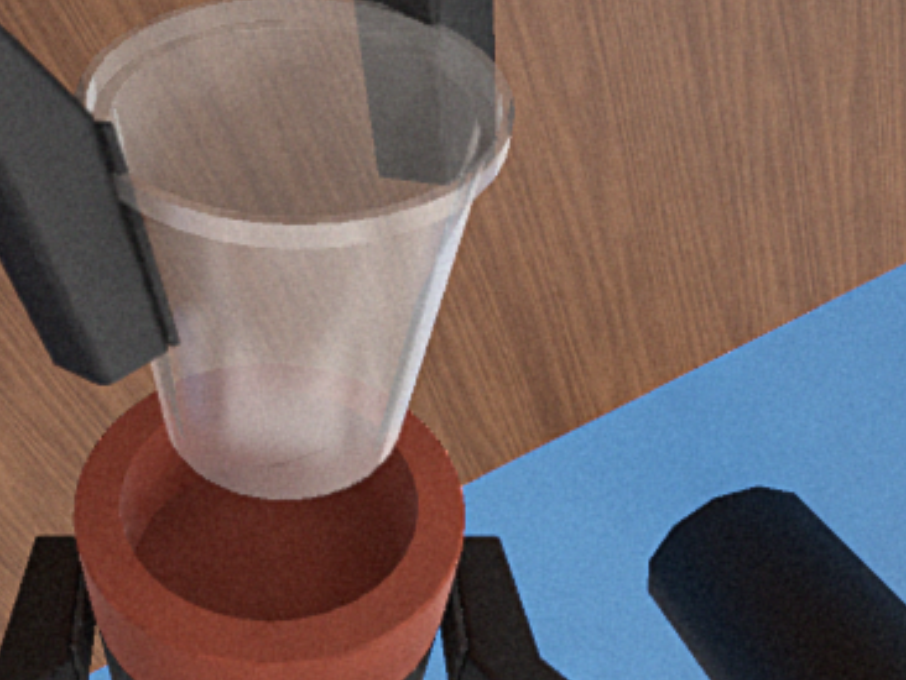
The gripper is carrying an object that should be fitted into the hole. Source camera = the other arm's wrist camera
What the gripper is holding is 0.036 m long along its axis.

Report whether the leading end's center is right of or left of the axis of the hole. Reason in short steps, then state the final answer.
Leading end at (282, 409), hole at (269, 495)
Gap along the axis ≈ 11.2 mm
Pushed straight in, it lands at (280, 474)
Its miss has a component of 10.7 px right
Scale that way ≈ 8.25 px/mm
Offset = 10.7 / 8.25 = 1.3 mm
Final answer: right

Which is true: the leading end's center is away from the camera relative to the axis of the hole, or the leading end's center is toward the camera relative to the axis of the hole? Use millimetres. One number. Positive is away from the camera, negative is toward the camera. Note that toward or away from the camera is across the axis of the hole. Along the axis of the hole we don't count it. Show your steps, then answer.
Leading end at (282, 409), hole at (269, 495)
Gap along the axis ≈ 11.2 mm
Pushed straight in, it lands at (280, 474)
Its miss has a component of 21.5 px away from the camera
Scale that way ≈ 6.29 px/mm
Offset = 21.5 / 6.29 = 3.4 mm
Final answer: +3.4

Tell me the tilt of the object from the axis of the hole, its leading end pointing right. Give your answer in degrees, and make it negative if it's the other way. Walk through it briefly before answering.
Leading end at (282, 409)
30 mm back along its center line: (291, 163)
If it were straight, that would be at (290, 164)
The difference has a component of 0.4 px right
At about 11.44 px/mm, that's 0.4 / 11.44 = 0.0 mm
Its tail end leans asin(0.0 / 30) = 0° that way
Final answer: 0
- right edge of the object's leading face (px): (400, 411)
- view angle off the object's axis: 45°
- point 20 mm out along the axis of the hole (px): (271, 371)
